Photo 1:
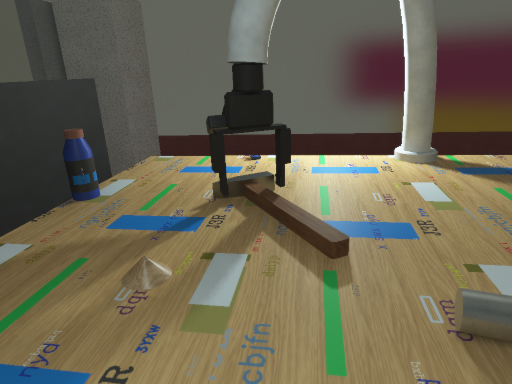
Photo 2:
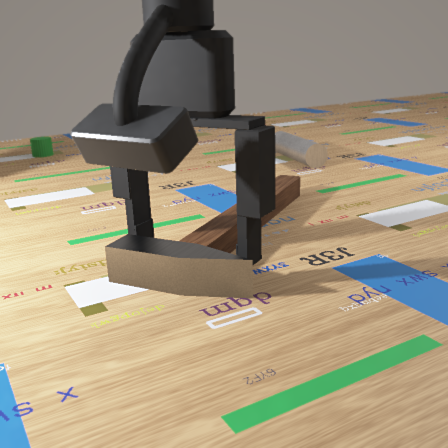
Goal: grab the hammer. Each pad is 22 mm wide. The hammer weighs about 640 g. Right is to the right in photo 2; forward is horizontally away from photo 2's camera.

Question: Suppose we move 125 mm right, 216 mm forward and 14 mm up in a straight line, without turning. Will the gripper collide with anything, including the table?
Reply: No.
